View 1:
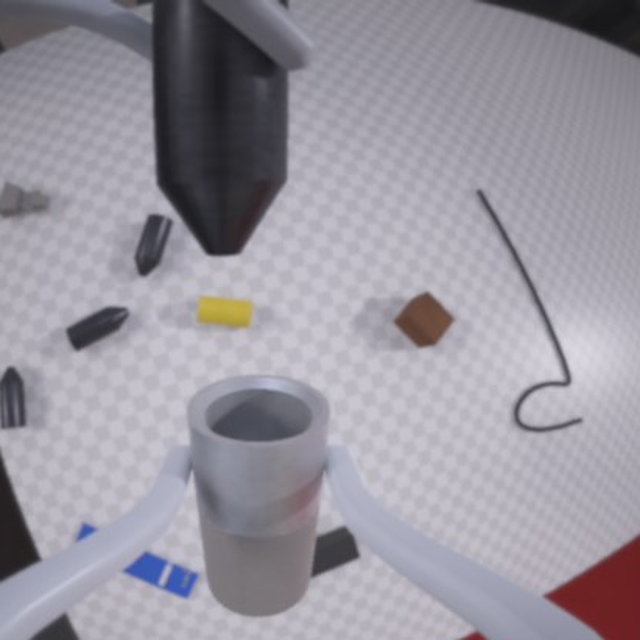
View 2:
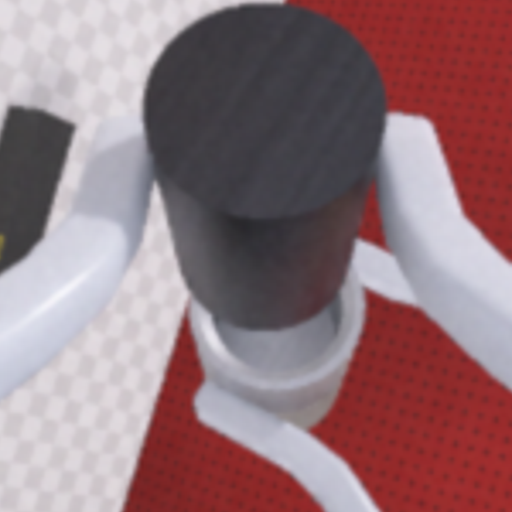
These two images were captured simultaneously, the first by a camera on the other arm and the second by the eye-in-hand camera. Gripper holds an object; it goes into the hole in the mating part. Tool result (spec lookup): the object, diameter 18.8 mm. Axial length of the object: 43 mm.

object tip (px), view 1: (223, 253)
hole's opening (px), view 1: (258, 405)
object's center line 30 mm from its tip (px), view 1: (220, 60)
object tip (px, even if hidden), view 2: (264, 279)
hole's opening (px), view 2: (276, 303)
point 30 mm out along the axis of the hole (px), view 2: (280, 230)
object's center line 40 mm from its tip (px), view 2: (264, 122)
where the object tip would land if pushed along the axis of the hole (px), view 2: (264, 336)
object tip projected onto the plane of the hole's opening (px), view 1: (228, 408)
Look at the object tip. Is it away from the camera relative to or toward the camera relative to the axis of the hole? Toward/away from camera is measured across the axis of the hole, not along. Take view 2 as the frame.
toward
